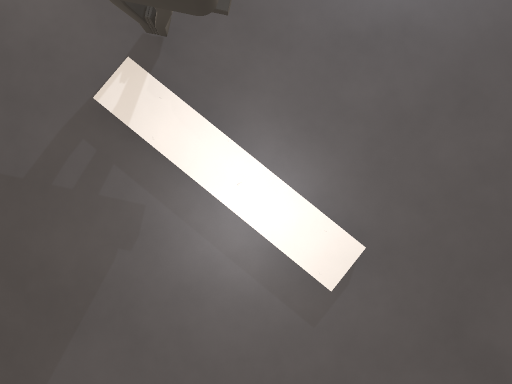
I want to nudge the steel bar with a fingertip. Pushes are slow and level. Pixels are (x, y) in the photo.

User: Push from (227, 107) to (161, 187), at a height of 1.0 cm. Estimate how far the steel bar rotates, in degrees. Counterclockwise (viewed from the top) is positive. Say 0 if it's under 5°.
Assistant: 34
